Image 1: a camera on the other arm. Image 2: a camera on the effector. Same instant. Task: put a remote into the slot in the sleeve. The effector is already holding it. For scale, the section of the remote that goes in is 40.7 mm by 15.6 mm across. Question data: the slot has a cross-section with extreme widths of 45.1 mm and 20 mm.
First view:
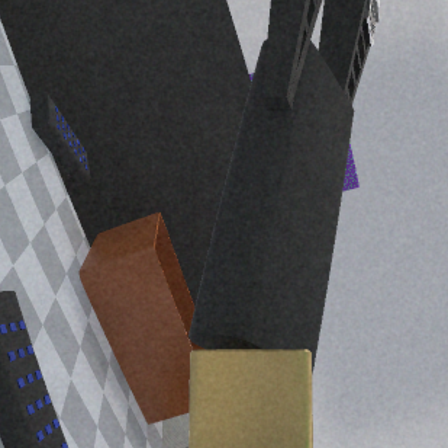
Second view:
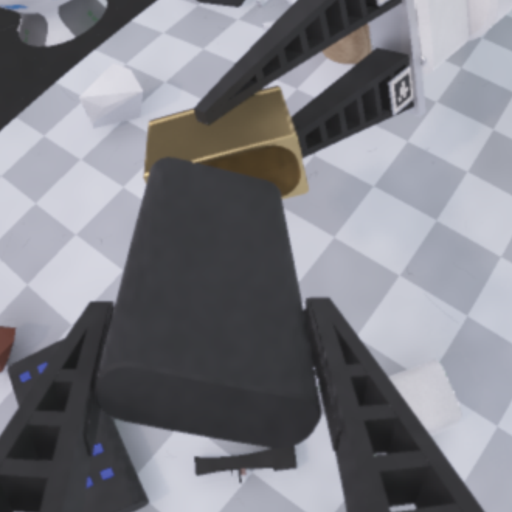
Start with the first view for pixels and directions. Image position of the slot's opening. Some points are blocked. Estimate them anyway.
(250, 372)

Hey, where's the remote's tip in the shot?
(254, 363)

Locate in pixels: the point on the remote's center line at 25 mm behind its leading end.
(274, 265)

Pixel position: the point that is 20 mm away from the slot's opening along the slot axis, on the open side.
(250, 288)

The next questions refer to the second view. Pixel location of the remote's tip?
(214, 190)

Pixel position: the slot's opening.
(227, 184)

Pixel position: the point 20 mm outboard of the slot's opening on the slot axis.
(232, 226)

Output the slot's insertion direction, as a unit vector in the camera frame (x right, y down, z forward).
[-0.05, -0.65, 0.76]

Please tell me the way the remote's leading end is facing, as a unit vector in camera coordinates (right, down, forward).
[0.01, -0.50, 0.86]

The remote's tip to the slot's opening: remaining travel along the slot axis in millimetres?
2.9 mm

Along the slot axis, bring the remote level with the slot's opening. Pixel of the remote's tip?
(214, 185)

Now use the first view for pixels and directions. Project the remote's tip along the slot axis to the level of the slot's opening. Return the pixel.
(254, 375)

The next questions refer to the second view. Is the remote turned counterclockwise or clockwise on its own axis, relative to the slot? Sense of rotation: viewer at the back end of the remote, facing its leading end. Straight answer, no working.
clockwise

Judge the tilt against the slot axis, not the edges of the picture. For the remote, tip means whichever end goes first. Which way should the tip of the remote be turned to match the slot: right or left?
Left

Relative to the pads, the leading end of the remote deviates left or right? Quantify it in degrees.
2 degrees right

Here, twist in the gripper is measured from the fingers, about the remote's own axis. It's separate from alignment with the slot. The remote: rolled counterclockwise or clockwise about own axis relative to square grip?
clockwise

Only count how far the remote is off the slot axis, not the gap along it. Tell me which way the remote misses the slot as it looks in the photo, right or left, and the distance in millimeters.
Left, 4.2 millimeters

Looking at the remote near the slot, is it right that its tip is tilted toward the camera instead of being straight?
No

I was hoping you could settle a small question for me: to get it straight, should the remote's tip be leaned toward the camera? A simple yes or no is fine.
Yes

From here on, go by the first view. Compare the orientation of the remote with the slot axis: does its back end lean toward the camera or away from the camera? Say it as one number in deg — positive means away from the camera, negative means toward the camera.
0
